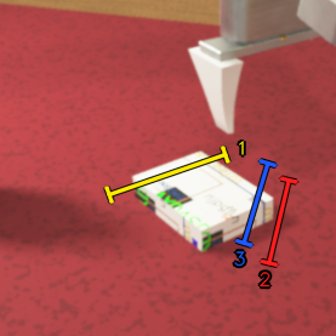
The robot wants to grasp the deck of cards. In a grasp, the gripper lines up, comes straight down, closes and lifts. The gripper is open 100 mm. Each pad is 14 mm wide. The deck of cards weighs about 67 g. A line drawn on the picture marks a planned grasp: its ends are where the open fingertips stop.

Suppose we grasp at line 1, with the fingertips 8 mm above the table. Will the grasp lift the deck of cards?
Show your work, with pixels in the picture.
Open fingertips: (109, 194) and (225, 154)
Way in: clear.
The fingers overlap it by 8 mm from their tips.
Width at the pads: 59 mm
Once gripped, the pads press on it head-on.
Weight: about 67 g
Center of mass: (201, 197), 40 mm horizontally from the middle of where it's gripped
The pads can hold that.
Answer: Yes
